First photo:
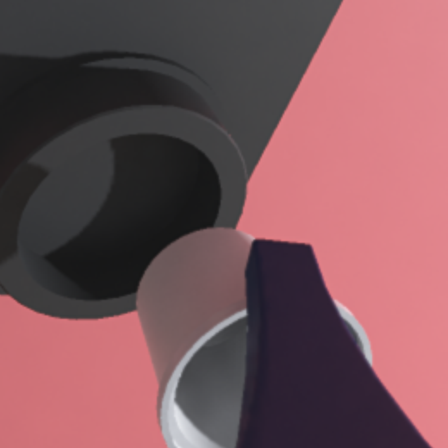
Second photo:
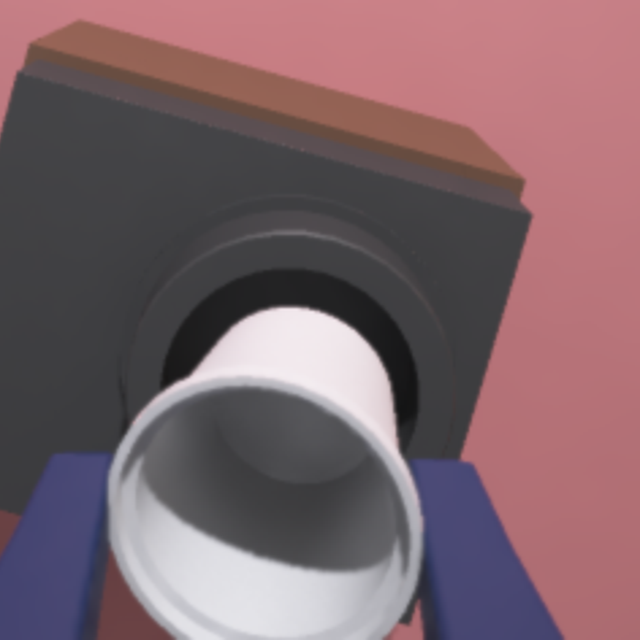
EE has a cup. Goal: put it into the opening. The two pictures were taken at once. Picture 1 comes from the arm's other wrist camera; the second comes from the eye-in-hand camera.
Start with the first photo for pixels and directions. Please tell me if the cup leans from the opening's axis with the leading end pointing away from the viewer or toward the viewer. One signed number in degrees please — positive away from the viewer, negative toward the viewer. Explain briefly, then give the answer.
If it were straight, the cup would be seen about 51° from end-on
It's seen about 40° from end-on
Its rear end leans 51 - 40 = 11° toward the viewer, so its leading end points away from the viewer
Answer: 11

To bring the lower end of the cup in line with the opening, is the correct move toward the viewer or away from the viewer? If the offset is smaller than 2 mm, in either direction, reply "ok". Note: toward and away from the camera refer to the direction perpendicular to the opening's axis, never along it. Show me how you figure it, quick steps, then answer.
The first photo: leading end at (205, 290), opening at (122, 221)
The second photo: leading end at (296, 398), opening at (289, 394)
Let g be the gap along the axis, d the offset away from the first photo's camera, and s the offset to the right in the first photo
s ≈ 6.7 mm
In the first photo it looks 15.6 mm out along the axis: 0.71 g + 0.71 d - 0.02 s = 15.6
In the second photo it looks 0.9 mm across the axis (right is positive): 0.91 d - 0.42 s = 0.9
Solving: g = 18.1 mm, d = 4.1 mm
Answer: toward

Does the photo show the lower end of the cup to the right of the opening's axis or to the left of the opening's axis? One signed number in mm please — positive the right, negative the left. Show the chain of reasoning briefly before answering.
Leading end at (205, 290), opening at (122, 221)
Gap along the axis ≈ 18.3 mm
Pushed straight in, it lands at (165, 217)
Its miss has a component of 39.8 px to the right
Scale that way ≈ 5.92 px/mm
Offset = 39.8 / 5.92 = 6.7 mm
Answer: 6.7

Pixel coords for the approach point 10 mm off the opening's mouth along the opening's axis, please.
(142, 260)

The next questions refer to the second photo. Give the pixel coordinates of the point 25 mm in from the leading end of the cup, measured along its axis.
(259, 524)

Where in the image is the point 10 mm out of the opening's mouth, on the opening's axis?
(291, 428)

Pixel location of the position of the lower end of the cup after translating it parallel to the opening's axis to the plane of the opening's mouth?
(292, 339)

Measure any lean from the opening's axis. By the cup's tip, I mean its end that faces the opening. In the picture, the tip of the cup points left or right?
right

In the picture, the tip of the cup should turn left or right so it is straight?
left
